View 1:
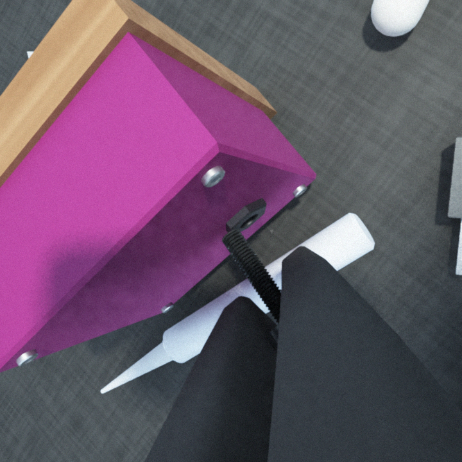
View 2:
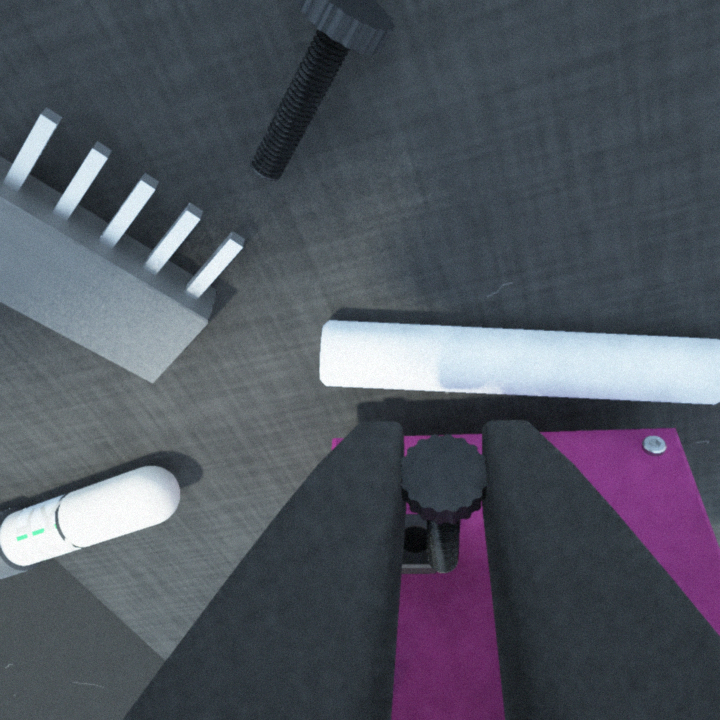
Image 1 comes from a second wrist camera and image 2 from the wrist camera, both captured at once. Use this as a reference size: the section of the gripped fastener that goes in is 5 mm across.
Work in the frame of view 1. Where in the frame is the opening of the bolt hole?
(249, 221)
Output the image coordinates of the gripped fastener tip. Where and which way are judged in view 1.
(230, 235)
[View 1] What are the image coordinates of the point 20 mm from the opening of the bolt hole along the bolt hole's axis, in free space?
(302, 288)
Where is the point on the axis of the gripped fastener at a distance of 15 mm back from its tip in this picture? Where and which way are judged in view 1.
(266, 288)
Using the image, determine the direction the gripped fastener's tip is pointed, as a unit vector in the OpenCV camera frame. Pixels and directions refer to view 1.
[-0.53, -0.78, 0.34]
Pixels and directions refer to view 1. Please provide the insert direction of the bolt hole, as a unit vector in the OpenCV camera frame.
[-0.59, -0.77, 0.22]
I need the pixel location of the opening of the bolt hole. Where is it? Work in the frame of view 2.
(415, 538)
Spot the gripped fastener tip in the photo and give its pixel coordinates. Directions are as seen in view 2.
(443, 559)
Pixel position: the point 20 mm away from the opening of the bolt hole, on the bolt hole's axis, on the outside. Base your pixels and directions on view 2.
(410, 462)
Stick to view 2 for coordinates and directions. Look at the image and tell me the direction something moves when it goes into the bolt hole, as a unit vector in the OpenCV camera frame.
[0.09, 0.73, 0.68]
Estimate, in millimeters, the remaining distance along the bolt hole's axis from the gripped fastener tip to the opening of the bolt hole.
0 mm
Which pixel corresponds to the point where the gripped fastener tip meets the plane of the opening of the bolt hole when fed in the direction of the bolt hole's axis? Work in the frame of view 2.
(443, 560)
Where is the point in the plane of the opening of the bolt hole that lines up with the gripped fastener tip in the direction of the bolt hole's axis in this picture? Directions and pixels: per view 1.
(229, 233)
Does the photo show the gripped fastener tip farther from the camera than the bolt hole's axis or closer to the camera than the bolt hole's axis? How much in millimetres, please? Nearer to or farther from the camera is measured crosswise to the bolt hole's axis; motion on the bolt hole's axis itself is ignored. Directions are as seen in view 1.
Closer, 3 mm
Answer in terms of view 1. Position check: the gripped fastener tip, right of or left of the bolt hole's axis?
Left
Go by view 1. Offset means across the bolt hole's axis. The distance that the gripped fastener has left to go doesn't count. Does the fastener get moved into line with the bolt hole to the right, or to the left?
right
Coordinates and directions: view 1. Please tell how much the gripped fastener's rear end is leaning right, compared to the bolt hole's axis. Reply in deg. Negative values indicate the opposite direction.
-3
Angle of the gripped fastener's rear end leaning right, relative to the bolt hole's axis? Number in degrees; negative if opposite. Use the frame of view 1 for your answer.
-3
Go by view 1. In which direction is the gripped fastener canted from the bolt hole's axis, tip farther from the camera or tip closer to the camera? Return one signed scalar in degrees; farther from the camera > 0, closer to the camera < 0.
+7
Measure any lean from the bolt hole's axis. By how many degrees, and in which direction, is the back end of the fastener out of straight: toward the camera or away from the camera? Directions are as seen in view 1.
7°, toward the camera
